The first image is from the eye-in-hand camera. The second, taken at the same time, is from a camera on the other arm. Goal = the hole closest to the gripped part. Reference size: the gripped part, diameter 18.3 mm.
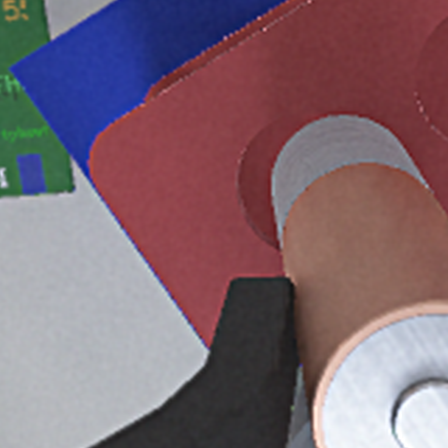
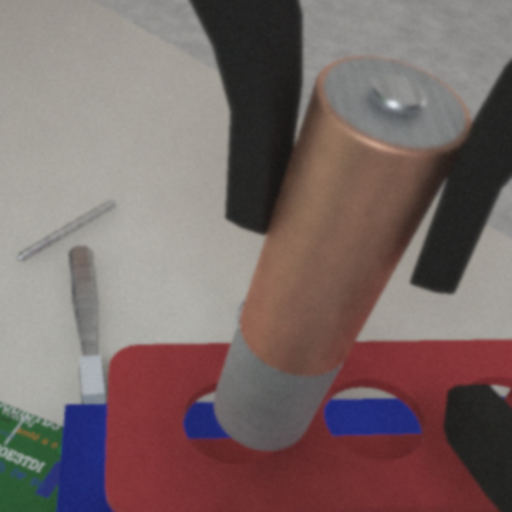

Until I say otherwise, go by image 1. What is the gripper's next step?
Swing the gripped part's rear end 8° left, pivoting on its leading end. Move the gripped part 4.4 mm left and 1.6 mm down in the image. Then push it straight in.
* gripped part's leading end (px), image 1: [342, 184]
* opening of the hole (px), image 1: [310, 187]
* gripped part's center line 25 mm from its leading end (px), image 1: [366, 246]
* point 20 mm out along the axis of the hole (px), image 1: [299, 230]
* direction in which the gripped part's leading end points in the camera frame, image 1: [-0.15, -0.33, 0.93]
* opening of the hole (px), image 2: [234, 420]
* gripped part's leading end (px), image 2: [261, 409]
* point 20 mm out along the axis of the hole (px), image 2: [243, 351]
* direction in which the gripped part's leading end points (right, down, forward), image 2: [-0.16, 0.56, 0.81]
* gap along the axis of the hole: 4.8 mm
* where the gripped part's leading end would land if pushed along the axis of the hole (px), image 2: [258, 424]
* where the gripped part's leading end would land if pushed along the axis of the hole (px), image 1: [344, 175]
